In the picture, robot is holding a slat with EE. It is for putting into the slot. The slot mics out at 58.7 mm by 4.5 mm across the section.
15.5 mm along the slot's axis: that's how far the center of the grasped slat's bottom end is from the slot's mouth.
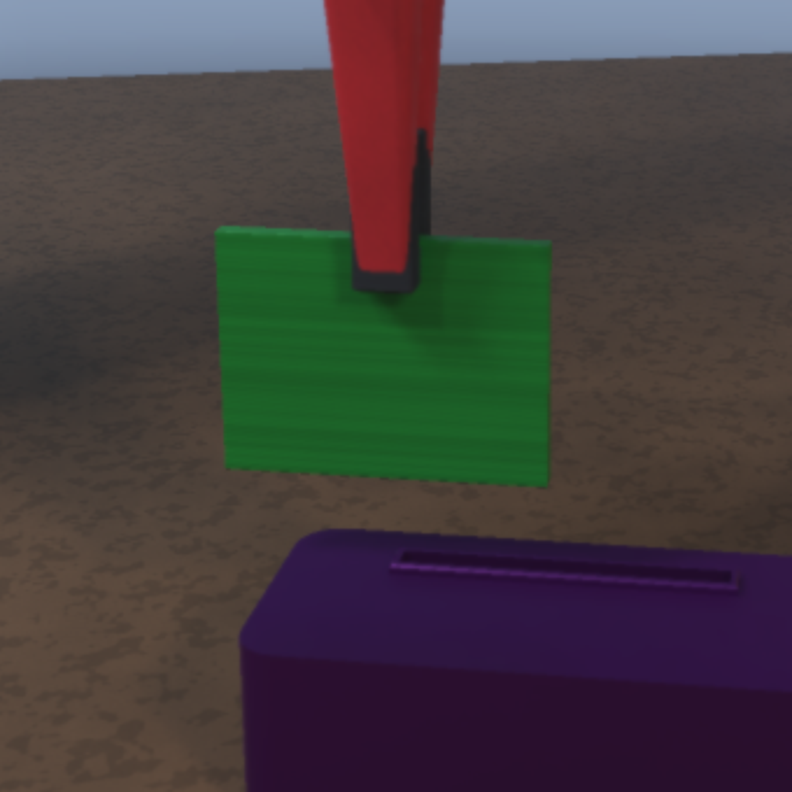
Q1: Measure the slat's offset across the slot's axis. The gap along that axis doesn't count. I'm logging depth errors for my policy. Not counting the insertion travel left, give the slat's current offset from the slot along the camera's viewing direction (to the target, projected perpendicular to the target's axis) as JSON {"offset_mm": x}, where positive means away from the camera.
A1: {"offset_mm": 6.0}
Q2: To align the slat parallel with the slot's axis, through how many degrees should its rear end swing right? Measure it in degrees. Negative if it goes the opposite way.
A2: 0
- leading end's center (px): (387,474)
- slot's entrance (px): (564,566)
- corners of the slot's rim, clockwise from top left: (404,550), (731,571), (730,583), (398,561)
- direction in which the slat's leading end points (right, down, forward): [-0.02, 0.97, 0.25]
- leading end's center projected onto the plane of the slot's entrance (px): (388,555)
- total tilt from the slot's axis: 0 degrees
